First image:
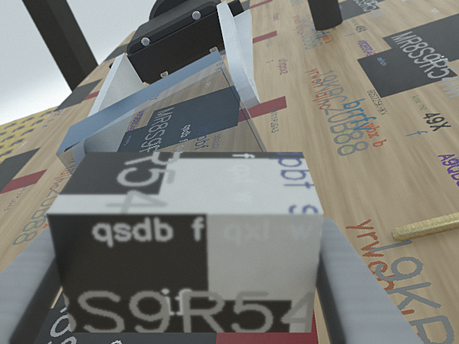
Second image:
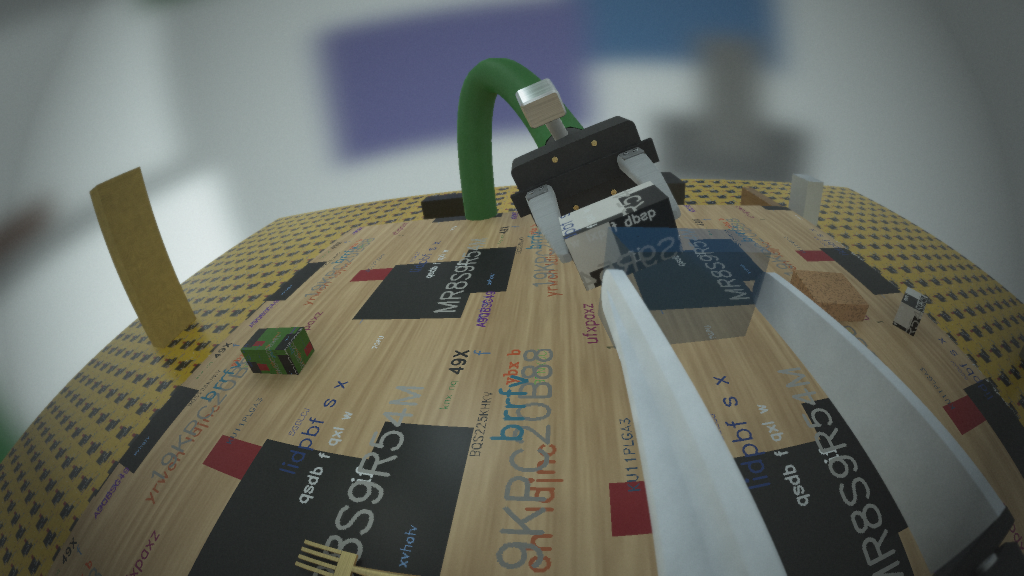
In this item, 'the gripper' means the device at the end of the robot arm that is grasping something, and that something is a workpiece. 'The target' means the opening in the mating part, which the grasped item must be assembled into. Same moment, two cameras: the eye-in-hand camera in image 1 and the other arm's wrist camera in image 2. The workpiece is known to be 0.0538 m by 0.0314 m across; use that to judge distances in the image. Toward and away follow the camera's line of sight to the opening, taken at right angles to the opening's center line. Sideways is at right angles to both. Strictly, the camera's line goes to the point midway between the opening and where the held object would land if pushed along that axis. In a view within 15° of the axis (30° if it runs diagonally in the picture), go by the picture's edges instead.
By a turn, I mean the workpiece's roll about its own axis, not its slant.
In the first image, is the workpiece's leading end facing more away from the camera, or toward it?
away
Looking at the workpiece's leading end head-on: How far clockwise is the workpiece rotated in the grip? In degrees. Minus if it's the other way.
0.0
